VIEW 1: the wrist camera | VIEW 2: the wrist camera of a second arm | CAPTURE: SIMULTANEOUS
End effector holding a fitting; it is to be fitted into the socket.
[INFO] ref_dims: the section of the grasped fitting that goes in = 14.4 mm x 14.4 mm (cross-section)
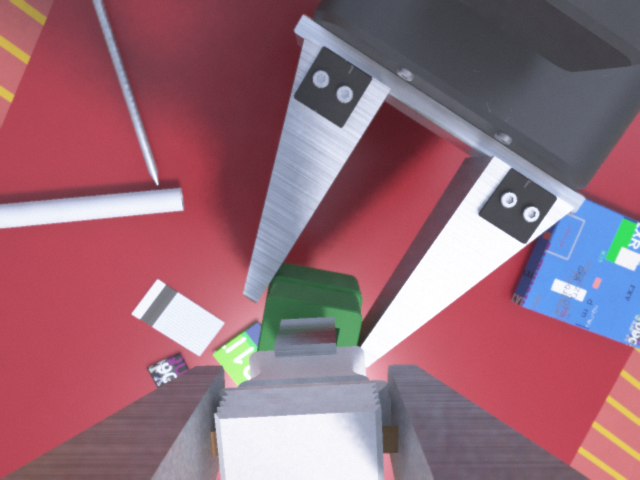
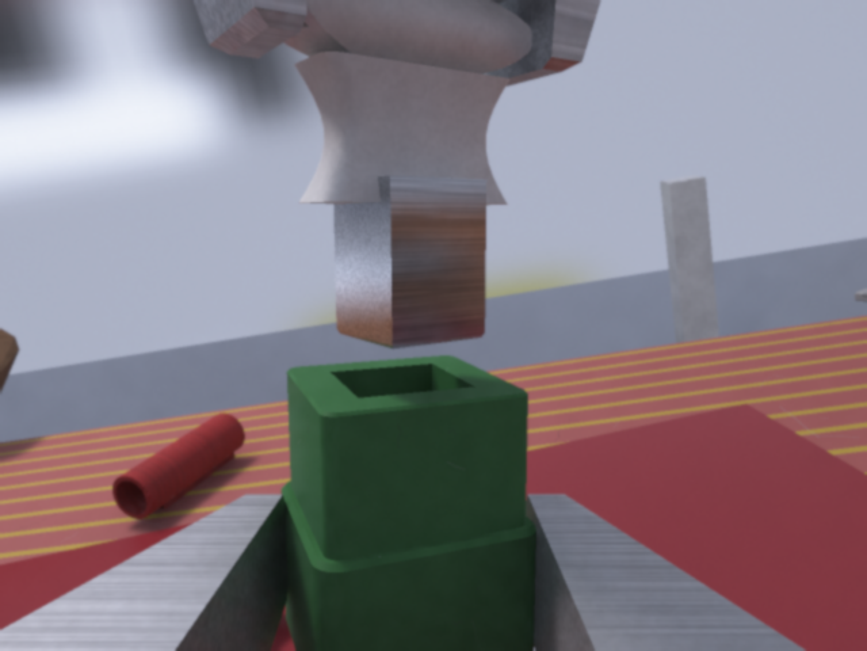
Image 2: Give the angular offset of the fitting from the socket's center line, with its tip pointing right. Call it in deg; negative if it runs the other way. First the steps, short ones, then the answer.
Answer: Tip at (409, 335)
30 mm back along its center line: (407, 104)
If it were straight, that would be at (407, 104)
The difference has a component of 0.0 px right
At about 7.81 px/mm, that's 0.0 / 7.81 = 0.0 mm
Its rear end leans asin(0.0 / 30) = 0° that way
Answer: 0
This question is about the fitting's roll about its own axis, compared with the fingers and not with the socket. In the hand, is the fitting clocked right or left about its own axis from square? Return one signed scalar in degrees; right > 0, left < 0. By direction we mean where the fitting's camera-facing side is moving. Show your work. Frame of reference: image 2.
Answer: Across its tip, its midline runs from (365, 340) to (450, 330)
Square in the fingers, that would run from (363, 340) to (451, 331)
So it's rolled about 3° right
Answer: 3
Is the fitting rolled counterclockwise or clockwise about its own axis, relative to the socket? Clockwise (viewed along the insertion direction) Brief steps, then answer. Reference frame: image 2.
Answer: Across its tip, its midline runs from (365, 340) to (450, 330)
Matched to the socket, that would run from (360, 338) to (456, 332)
So it's rolled about 14° counterclockwise
Answer: counterclockwise
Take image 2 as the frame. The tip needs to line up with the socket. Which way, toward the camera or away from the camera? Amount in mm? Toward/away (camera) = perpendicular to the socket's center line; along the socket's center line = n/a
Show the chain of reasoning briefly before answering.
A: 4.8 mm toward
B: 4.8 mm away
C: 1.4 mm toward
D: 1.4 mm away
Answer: Image 2: tip at (409, 335), socket at (399, 379)
Image 1: tip at (309, 342), socket at (306, 349)
Let g be the gap along the axis, d the offset away from image 2's camera, and s the offset to the right in image 2
s ≈ 1.5 mm
In image 2 it looks 5.8 mm out along the axis: 0.97 g + 0.23 d = 5.8
In image 1 it looks -2.0 mm out along the axis: 0.37 g + 0.85 d - 0.38 s = -2.0
Solving: g = 7.1 mm, d = -4.8 mm
Answer: B
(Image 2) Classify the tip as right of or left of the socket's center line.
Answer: right
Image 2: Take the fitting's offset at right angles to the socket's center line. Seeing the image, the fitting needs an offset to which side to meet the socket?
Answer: The left
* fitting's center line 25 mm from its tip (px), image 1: (306, 382)
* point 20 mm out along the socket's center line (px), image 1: (304, 379)
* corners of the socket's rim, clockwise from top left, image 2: (329, 371), (432, 363), (475, 386), (358, 398)
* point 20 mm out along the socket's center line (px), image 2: (397, 238)
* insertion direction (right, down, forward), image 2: [0.00, 0.99, 0.15]
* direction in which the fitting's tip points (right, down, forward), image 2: [0.00, 0.99, 0.15]
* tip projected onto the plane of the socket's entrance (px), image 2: (409, 386)
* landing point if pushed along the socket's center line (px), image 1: (310, 333)
